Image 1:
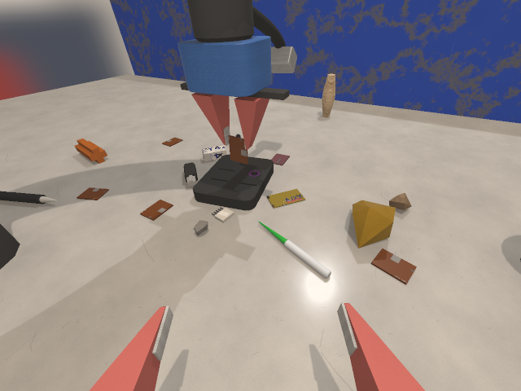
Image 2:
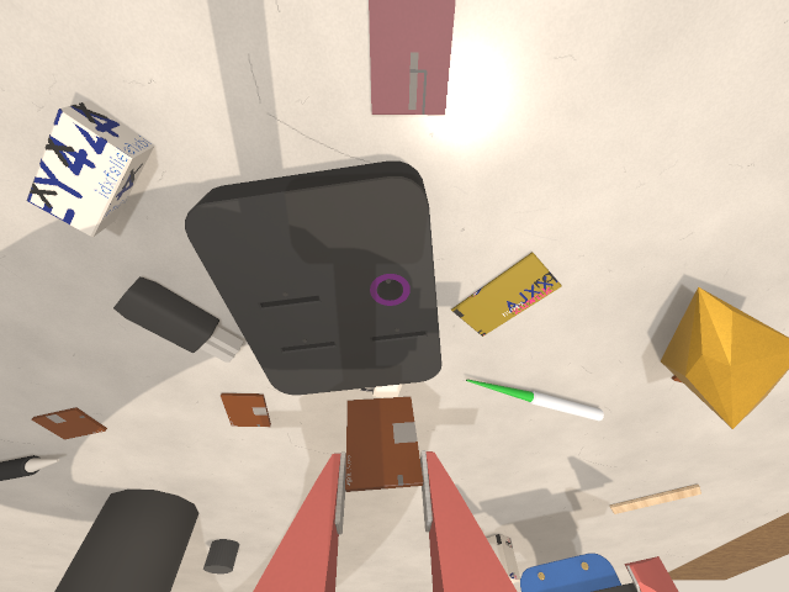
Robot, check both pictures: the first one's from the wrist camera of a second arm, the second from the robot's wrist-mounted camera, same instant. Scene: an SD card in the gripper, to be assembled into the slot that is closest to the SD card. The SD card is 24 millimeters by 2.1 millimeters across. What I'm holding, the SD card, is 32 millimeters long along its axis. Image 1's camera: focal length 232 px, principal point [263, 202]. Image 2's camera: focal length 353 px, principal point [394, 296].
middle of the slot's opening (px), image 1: [247, 183]
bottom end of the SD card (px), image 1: [239, 161]
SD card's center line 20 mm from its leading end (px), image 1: [238, 147]
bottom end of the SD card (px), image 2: [379, 399]
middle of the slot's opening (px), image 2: [398, 337]
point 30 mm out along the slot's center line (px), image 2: [401, 393]
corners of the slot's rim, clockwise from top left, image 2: [371, 338], [425, 331], [426, 335], [372, 342]
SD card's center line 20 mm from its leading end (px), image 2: [382, 450]
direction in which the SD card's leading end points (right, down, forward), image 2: [-0.08, -0.62, 0.78]
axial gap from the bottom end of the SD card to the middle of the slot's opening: 31.7 mm
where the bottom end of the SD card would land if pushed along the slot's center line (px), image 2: [379, 339]
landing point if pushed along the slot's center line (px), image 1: [241, 183]

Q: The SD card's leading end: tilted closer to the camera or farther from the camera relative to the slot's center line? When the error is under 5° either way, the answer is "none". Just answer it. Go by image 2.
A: none

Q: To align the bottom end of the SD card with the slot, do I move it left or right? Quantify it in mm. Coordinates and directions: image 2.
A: 8.4 mm right

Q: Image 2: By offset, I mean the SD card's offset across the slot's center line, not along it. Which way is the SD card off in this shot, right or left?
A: It's off to the left.

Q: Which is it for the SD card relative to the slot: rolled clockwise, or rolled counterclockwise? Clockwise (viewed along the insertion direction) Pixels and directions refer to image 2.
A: clockwise

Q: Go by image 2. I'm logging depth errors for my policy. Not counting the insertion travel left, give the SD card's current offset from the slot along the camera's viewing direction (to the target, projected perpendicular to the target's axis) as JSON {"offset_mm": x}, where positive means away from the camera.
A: {"offset_mm": 1.4}
